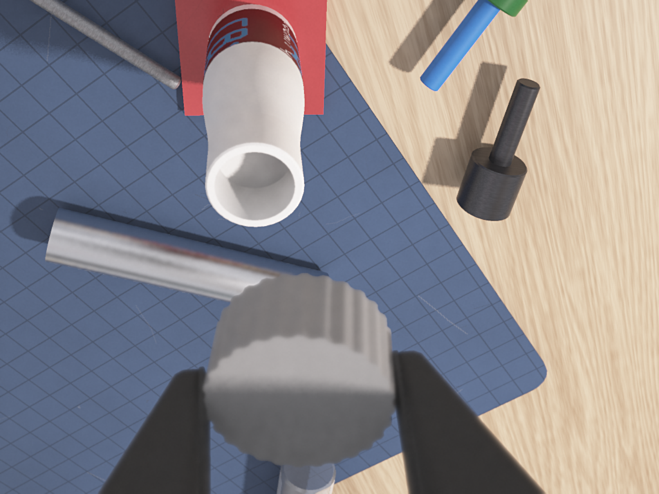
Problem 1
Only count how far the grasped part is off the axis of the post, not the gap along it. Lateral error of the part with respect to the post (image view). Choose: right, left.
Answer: Right

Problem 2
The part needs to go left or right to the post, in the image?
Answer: Left

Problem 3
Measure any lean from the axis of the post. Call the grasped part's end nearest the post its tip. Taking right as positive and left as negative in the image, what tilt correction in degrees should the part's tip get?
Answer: -6°

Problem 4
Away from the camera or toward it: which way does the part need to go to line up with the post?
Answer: away
